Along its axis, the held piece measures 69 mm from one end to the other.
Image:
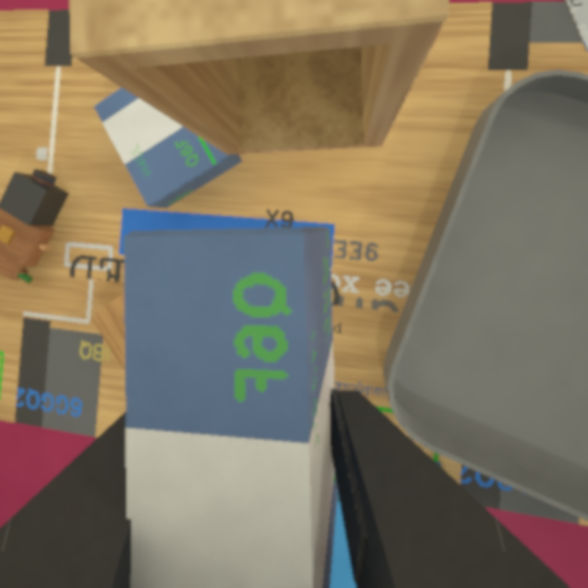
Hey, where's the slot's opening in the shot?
[285, 118]
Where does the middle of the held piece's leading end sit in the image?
[254, 228]
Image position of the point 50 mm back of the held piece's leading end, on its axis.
[259, 480]
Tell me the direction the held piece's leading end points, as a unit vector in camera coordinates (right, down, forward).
[-0.02, -1.00, 0.04]
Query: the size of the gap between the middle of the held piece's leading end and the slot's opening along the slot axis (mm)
19 mm
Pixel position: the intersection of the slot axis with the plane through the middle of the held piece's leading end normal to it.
[287, 227]
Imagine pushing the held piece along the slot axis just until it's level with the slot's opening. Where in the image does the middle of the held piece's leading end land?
[252, 133]
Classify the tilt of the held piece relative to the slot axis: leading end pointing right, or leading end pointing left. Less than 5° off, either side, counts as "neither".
neither
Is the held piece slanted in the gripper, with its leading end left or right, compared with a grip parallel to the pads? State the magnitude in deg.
left, 1.2°
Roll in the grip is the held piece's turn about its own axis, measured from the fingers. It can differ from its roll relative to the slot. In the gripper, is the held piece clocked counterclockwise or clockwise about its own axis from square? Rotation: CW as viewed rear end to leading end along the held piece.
counterclockwise
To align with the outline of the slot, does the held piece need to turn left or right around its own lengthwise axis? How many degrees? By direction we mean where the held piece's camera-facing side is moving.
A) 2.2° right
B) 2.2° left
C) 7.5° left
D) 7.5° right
A
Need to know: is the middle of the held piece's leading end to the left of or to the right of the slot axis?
left
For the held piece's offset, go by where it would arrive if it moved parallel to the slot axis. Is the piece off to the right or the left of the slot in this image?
The left
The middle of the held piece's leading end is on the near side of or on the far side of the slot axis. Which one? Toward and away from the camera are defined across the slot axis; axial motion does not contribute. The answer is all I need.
far side
